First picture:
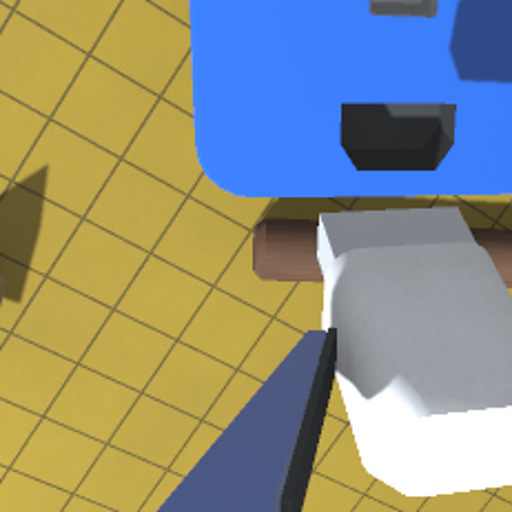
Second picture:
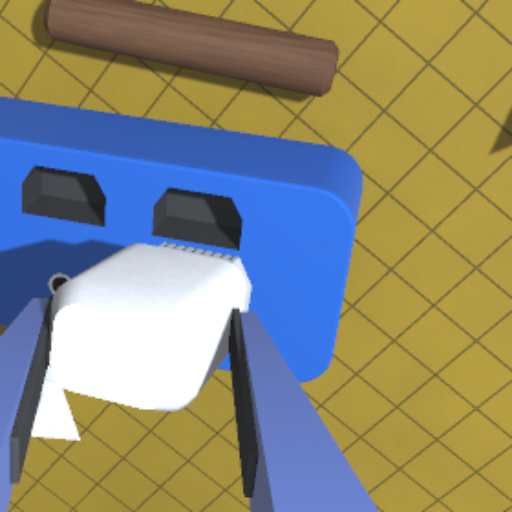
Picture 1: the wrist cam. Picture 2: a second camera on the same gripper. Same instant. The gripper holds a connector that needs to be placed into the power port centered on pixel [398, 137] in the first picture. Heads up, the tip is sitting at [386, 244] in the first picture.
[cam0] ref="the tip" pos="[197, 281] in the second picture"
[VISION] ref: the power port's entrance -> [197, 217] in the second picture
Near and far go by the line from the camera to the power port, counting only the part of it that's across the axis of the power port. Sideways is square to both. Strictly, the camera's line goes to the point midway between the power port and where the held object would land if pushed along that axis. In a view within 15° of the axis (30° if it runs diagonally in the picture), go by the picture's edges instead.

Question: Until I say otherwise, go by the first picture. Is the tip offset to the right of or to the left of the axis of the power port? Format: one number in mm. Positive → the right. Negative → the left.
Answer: -11.3
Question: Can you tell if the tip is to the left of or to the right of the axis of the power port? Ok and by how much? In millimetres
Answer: 11.3 mm left
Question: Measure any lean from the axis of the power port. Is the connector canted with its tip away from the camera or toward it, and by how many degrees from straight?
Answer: Tip toward the camera, 12°
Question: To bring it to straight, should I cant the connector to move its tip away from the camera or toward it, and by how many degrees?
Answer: Tip away from the camera, 12°
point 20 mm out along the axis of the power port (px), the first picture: [417, 167]
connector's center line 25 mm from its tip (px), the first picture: [423, 334]
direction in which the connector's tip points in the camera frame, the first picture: [-0.30, -0.58, 0.75]
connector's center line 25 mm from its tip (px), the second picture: [160, 313]
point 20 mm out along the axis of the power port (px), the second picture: [178, 248]
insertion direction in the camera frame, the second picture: [0.24, -0.42, 0.88]
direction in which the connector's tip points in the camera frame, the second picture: [0.28, -0.23, 0.93]
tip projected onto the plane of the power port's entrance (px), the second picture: [237, 205]
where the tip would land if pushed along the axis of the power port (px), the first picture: [349, 161]
